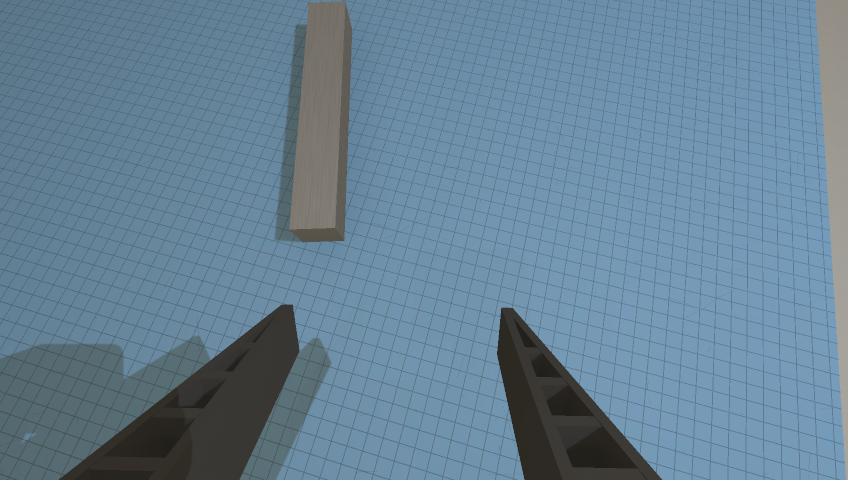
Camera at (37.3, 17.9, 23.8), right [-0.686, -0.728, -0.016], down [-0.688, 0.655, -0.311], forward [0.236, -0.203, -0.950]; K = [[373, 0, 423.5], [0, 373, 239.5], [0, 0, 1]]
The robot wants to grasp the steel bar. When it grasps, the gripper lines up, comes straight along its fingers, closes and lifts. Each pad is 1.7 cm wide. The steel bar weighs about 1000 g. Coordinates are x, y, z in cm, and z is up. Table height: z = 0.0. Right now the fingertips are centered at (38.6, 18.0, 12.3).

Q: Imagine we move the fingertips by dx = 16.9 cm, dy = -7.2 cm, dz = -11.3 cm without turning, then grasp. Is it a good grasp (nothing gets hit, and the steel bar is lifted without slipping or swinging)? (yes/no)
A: yes

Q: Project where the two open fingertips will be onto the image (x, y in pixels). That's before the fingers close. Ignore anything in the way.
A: (287, 102) and (369, 102)

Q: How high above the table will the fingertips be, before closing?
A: 1.0 cm
